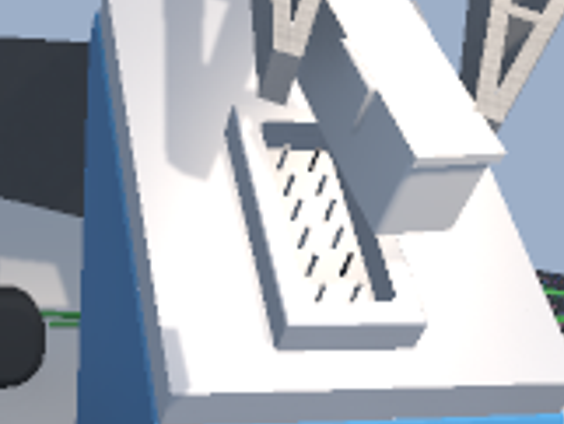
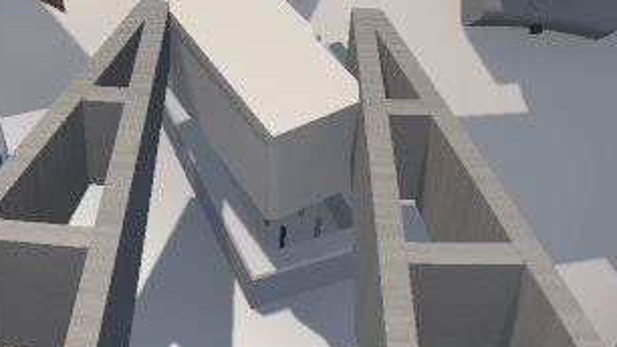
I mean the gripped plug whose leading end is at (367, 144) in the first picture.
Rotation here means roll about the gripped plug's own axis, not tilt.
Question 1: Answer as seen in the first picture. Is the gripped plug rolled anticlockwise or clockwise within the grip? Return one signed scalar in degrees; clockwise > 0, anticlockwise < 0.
-31
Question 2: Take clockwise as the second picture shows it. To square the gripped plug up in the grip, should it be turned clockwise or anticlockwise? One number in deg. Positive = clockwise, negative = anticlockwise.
31
